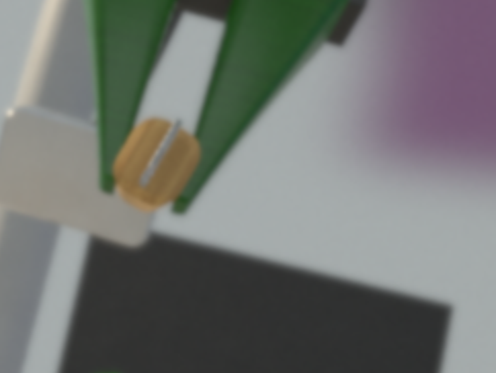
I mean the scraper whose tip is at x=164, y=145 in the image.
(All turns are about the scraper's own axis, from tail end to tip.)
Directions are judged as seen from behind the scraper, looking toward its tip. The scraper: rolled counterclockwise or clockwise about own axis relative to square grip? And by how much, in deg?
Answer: counterclockwise, 13°

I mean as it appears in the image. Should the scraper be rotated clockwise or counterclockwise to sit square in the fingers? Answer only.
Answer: counterclockwise

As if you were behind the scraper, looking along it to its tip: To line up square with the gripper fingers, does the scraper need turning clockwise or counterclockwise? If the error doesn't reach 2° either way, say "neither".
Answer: clockwise

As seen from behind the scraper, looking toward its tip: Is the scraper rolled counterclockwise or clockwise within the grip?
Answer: counterclockwise
